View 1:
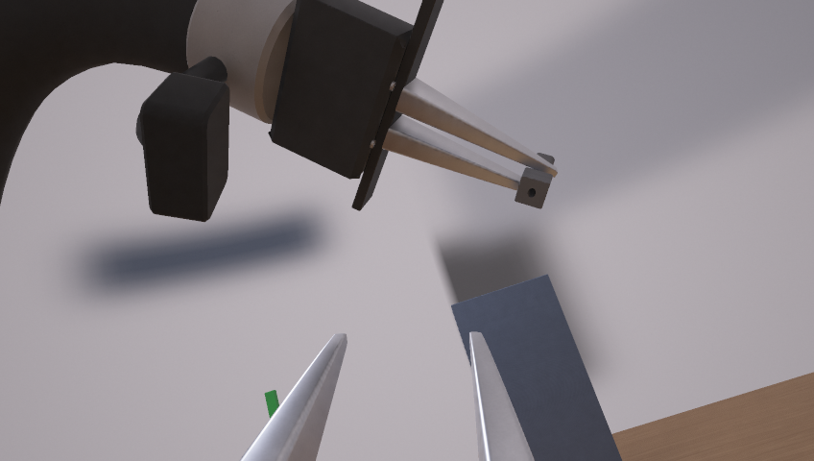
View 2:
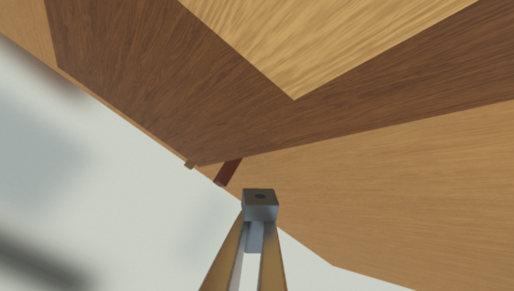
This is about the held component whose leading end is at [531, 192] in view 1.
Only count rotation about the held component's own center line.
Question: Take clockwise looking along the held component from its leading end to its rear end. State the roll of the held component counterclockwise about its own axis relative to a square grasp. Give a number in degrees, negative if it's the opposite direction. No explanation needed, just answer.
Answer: 12
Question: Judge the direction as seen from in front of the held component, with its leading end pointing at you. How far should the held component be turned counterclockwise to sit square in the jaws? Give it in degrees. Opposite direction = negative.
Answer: -12
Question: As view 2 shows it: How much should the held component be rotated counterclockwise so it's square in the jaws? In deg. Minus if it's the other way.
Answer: -12
